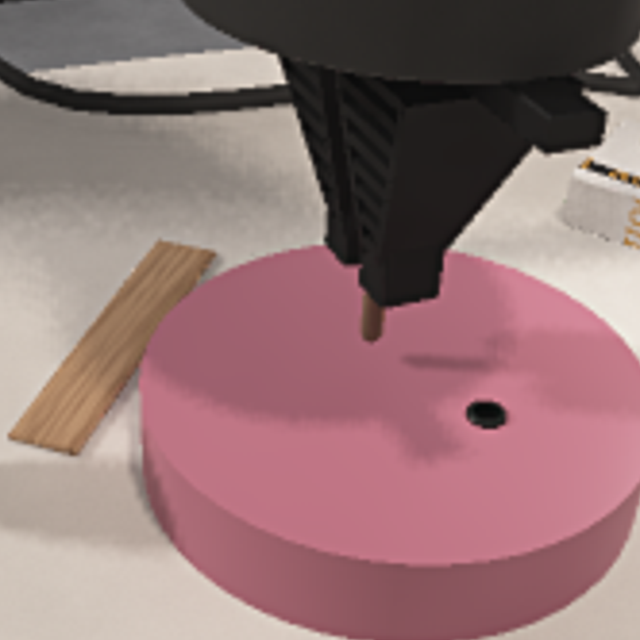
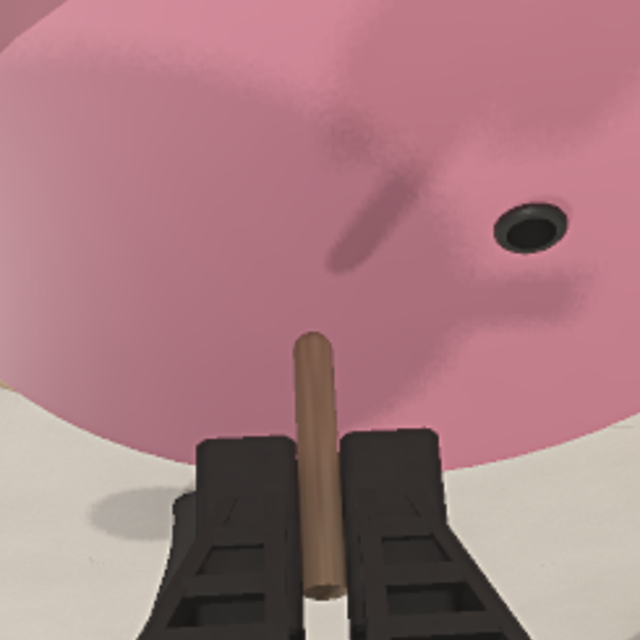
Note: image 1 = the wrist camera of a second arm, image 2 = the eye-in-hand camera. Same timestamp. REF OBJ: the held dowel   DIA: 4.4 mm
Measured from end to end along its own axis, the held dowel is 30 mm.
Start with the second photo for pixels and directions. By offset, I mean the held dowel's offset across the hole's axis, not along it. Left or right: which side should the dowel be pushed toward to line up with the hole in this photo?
right
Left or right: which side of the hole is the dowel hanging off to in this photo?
left
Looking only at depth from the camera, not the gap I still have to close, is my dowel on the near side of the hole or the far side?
It's on the far side.
